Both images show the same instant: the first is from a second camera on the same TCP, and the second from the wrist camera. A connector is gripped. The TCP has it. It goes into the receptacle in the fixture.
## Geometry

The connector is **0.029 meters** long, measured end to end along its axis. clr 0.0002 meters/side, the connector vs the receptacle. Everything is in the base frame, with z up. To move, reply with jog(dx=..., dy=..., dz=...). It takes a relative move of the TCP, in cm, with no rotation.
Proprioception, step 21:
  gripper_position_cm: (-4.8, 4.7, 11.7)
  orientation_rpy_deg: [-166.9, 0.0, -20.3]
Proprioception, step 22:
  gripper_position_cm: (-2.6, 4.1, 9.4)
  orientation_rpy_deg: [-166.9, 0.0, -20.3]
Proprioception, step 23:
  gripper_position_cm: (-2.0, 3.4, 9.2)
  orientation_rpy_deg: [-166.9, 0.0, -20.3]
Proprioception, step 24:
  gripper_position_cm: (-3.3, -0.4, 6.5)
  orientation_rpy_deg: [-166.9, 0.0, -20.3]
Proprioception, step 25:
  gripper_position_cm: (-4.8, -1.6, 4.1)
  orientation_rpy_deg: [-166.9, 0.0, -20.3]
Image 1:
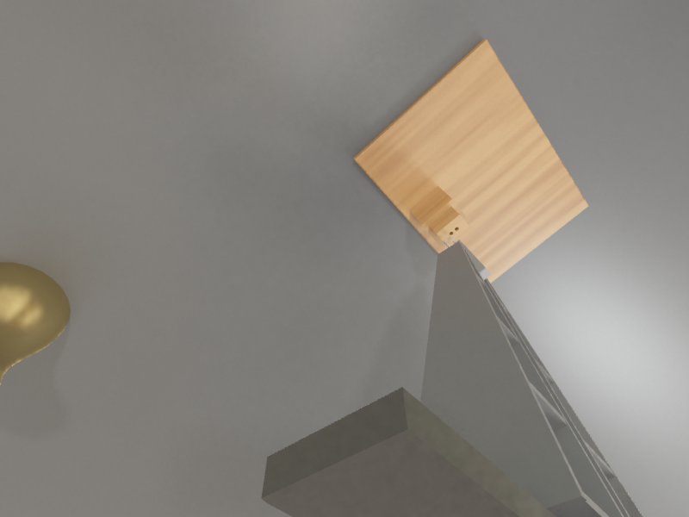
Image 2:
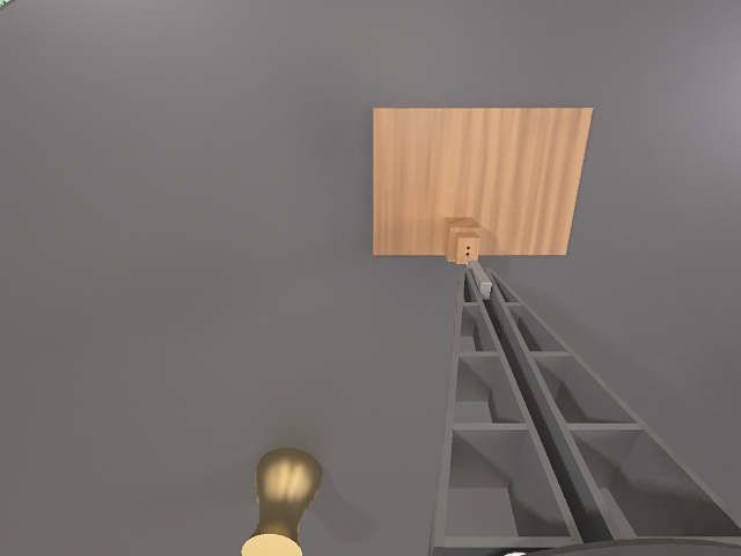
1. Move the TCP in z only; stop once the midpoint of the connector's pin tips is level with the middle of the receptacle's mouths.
jog(dx=0.0, dy=0.0, dz=-0.1)

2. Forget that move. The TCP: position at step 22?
(-2.6, 4.1, 9.4)

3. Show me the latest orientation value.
[-166.9, 0.0, -20.3]
